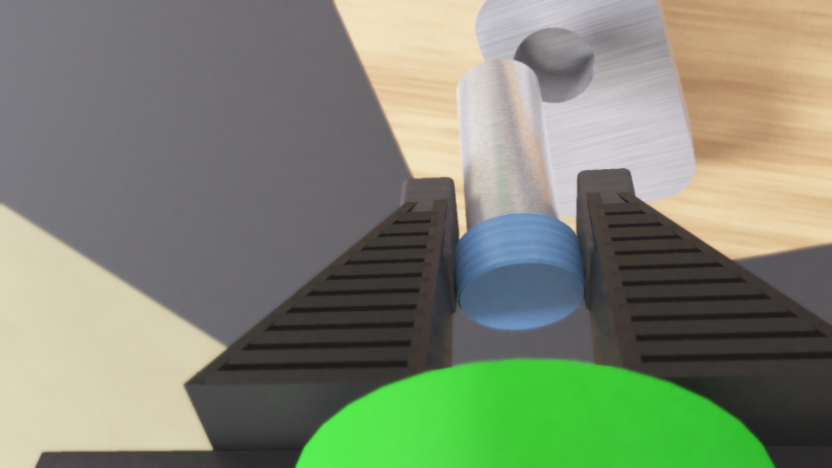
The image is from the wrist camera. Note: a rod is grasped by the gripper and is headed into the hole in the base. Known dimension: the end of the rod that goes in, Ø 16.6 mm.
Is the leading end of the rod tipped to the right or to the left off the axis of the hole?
Left
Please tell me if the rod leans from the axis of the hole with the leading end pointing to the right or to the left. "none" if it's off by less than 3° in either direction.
Left
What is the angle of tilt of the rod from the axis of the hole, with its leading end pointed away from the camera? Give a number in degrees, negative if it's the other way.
-15
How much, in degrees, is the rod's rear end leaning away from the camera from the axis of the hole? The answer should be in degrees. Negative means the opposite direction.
15
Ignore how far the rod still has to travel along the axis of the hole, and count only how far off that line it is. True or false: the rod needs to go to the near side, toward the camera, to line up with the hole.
True
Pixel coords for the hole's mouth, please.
(553, 66)
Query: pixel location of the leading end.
(497, 83)
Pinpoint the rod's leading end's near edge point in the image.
(503, 60)
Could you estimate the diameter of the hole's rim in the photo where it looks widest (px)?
82
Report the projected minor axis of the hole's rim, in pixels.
75
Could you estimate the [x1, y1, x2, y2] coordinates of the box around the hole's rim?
[512, 27, 594, 103]
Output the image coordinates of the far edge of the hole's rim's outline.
(544, 102)
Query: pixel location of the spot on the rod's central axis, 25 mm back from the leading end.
(507, 177)
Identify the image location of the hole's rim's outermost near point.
(563, 28)
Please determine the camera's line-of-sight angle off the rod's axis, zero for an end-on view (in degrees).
43
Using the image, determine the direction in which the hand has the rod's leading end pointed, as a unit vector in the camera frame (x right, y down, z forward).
[-0.02, -0.80, 0.60]
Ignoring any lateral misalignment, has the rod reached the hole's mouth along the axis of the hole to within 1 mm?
No
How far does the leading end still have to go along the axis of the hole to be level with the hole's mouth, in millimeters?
9.9 mm
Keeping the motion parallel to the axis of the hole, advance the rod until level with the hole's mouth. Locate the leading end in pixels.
(502, 63)
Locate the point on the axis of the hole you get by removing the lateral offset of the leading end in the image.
(550, 87)
